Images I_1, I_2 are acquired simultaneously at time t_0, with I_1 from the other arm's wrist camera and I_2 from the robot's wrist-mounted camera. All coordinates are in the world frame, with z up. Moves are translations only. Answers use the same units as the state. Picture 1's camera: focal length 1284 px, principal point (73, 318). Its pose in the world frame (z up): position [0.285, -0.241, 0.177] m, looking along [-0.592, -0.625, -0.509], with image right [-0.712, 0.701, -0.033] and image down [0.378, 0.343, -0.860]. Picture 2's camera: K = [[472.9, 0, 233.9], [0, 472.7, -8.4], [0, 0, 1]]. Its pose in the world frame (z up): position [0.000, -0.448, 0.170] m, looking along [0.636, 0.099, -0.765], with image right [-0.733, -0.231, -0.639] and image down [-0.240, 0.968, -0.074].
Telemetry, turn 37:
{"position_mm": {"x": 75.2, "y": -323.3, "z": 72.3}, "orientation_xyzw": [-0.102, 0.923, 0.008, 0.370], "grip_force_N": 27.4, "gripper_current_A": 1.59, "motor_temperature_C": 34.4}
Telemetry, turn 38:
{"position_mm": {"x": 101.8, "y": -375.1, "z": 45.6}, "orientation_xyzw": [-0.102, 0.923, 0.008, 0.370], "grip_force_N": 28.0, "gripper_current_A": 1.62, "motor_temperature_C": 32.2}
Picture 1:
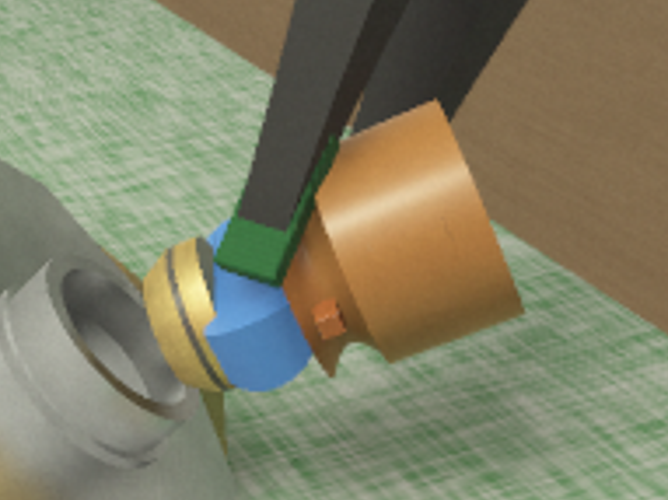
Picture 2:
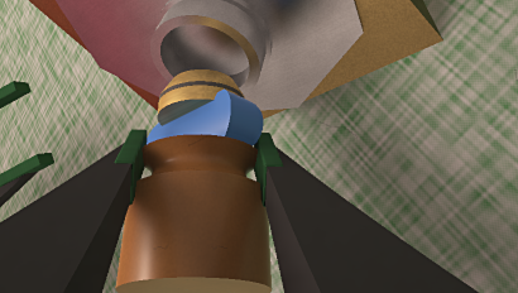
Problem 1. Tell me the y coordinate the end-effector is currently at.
-375.1 mm
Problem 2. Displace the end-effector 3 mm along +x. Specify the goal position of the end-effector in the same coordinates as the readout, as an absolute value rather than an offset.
{"x": 104.8, "y": -375.1, "z": 45.6}
